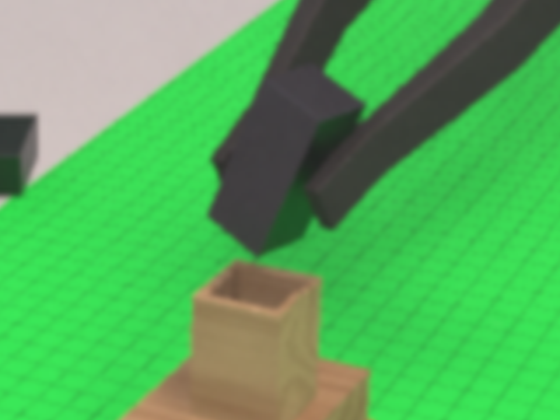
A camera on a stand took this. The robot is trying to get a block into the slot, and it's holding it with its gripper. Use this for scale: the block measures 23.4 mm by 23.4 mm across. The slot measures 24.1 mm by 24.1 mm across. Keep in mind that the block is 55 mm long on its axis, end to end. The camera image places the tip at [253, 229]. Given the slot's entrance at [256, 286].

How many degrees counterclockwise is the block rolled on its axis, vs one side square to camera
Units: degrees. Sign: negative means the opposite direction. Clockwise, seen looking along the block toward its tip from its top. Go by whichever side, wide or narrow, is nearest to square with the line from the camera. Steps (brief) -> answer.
Across its tip, its midline runs from [229, 209] to [278, 249]
Square to the camera, that would run from [221, 215] to [285, 242]
So it's rolled about 28° clockwise
Final answer: -28

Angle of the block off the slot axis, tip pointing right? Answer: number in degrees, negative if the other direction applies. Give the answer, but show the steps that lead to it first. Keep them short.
Tip at [253, 229]
50 mm back along its center line: [310, 102]
If it were straight, that would be at [257, 82]
The difference has a component of 53.5 px right
At about 3.32 px/mm, that's 53.5 / 3.32 = 16.1 mm
Its top leans asin(16.1 / 50) = 19° that way, so its tip points left
Final answer: -19

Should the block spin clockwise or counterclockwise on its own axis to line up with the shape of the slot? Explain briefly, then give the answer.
Across its tip, its midline runs from [229, 209] to [278, 249]
Matched to the slot, that would run from [224, 211] to [282, 246]
So it's rolled about 14° clockwise
Final answer: counterclockwise

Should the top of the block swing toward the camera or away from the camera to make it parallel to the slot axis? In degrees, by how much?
away, 10 degrees
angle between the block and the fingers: 59 degrees
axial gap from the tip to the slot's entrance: 20.2 mm
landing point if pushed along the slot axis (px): [252, 284]
